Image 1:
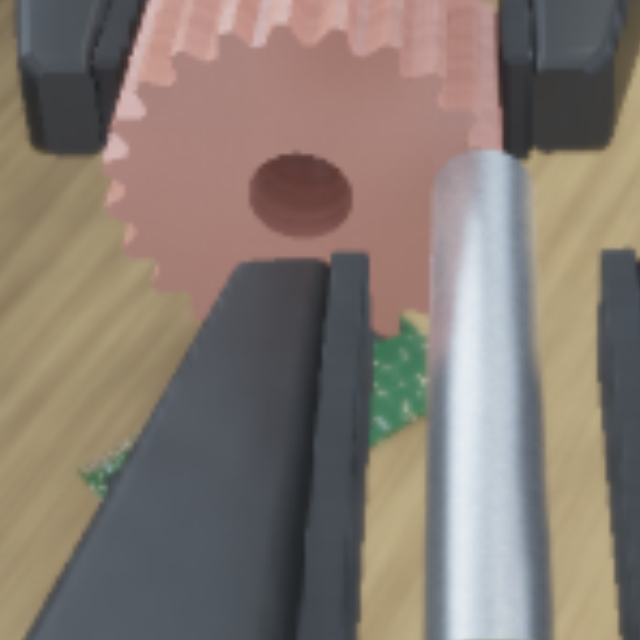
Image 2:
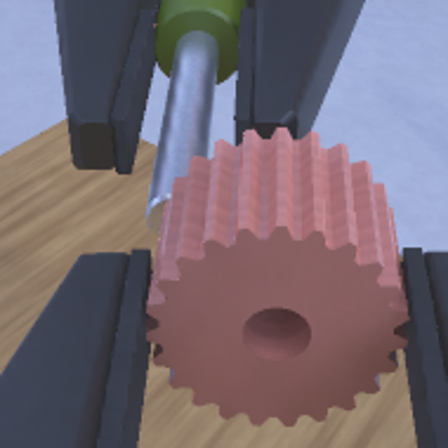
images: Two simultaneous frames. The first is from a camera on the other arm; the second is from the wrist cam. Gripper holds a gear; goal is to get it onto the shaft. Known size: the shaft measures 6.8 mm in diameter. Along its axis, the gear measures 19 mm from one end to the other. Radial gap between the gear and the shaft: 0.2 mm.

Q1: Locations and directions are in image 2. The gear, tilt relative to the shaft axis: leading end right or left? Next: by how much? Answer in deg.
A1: 0.7° right
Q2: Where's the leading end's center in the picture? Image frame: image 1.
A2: x=300, y=196
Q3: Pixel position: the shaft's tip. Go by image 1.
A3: x=483, y=187
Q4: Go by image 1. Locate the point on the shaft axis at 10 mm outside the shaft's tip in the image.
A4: x=482, y=107
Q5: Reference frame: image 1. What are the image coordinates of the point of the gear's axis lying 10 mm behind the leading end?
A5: x=312, y=114
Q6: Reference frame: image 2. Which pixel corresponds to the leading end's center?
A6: x=278, y=227
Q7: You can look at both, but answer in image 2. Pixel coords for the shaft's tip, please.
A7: x=173, y=219
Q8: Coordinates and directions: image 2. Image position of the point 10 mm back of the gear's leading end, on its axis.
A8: x=277, y=279
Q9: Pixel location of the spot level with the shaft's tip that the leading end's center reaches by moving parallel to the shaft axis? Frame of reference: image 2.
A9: x=278, y=225
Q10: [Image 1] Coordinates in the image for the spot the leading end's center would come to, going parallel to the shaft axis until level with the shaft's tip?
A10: x=299, y=200
